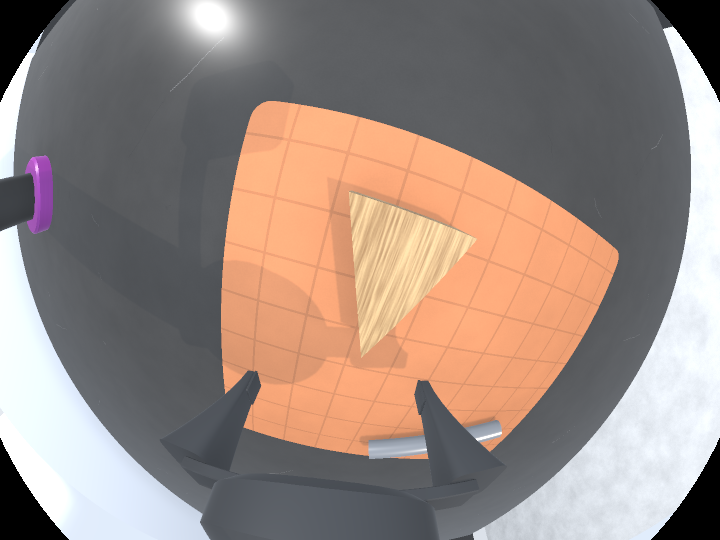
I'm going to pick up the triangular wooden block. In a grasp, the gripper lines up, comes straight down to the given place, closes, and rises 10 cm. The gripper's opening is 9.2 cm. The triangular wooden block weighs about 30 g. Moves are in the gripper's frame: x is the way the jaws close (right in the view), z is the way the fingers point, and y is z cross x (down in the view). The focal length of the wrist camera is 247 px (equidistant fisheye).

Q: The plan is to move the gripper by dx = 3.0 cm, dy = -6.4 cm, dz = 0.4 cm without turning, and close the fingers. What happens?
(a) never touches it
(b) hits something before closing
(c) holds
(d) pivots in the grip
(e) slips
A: c

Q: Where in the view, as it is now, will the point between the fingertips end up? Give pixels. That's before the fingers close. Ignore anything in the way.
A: [400, 282]

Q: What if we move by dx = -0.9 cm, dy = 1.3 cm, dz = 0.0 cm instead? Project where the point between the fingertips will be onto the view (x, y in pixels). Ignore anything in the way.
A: [320, 399]

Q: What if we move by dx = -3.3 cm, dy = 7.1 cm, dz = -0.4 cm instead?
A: [294, 445]

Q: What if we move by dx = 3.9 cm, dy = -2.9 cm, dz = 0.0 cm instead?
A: [411, 349]

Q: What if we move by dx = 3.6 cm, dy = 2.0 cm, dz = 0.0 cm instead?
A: [395, 409]
